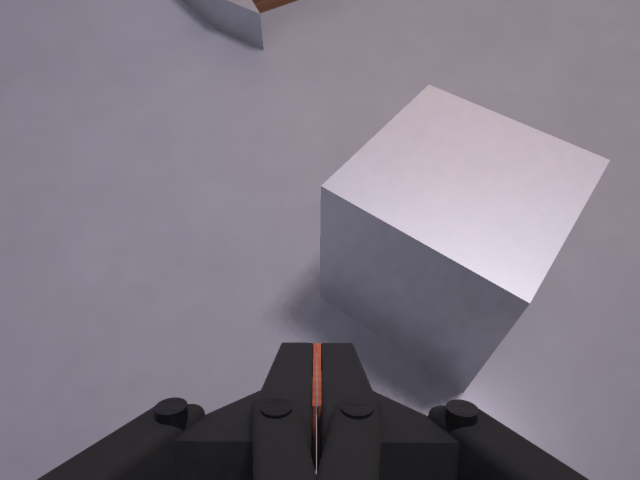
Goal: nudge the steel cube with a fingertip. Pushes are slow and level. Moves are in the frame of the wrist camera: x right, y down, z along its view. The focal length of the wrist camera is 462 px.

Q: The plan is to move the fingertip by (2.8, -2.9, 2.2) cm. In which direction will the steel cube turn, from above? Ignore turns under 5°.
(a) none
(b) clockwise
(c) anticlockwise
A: a

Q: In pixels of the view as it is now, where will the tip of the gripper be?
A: (423, 251)

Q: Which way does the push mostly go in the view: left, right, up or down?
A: up
